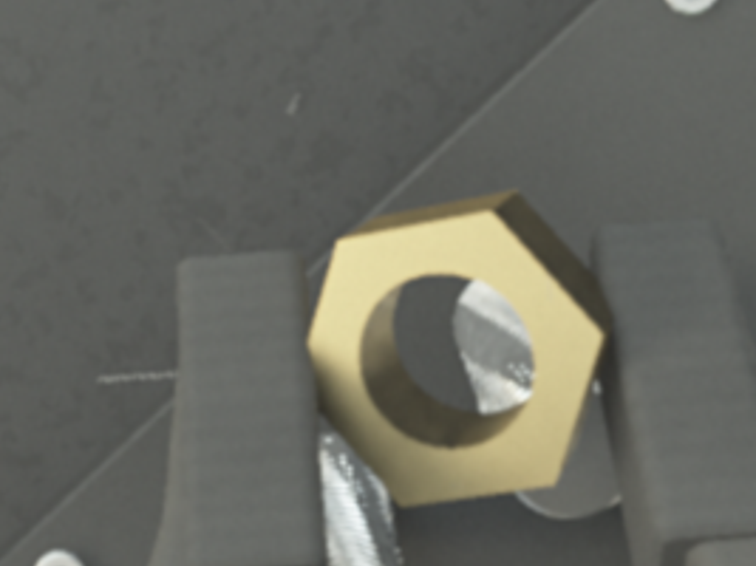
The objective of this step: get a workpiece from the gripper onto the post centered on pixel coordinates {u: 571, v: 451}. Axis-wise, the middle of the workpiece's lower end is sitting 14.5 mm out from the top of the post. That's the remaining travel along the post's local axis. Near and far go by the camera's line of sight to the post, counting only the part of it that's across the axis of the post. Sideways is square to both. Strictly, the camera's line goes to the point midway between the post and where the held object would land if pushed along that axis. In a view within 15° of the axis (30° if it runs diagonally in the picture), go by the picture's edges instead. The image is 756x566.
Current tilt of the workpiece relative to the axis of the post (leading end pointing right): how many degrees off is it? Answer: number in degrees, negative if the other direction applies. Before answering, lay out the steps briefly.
Leading end at (474, 329)
10 mm back along its center line: (445, 360)
If it were straight, that would be at (487, 363)
The difference has a component of 37.5 px left
At about 14.42 px/mm, that's 37.5 / 14.42 = 2.6 mm
Its tail end leans asin(2.6 / 10) = 15° that way, so its leading end points right
=> 15
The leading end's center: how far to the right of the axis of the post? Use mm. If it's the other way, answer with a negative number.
-3.0
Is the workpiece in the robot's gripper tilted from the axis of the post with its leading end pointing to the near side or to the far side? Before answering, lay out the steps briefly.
Leading end at (474, 329)
10 mm back along its center line: (445, 360)
If it were straight, that would be at (487, 363)
The difference has a component of 17.8 px to the near side
At about 14.17 px/mm, that's 17.8 / 14.17 = 1.3 mm
Its tail end leans asin(1.3 / 10) = 7° that way, so its leading end points to the far side
=> far side
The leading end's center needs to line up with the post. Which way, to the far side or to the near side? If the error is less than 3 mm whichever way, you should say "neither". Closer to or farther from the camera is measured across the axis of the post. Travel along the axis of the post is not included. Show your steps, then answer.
Leading end at (474, 329), post at (571, 451)
Gap along the axis ≈ 14.5 mm
Pushed straight on, it lands at (457, 286)
Its miss has a component of 195.9 px to the near side
Scale that way ≈ 12.03 px/mm
Offset = 195.9 / 12.03 = 16.3 mm
=> far side
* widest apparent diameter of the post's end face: 141 px
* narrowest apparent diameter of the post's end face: 136 px
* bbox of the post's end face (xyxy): [501, 383, 641, 519]
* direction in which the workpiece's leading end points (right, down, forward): [0.32, -0.08, 0.94]
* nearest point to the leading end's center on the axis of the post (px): (599, 509)
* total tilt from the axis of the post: 17°
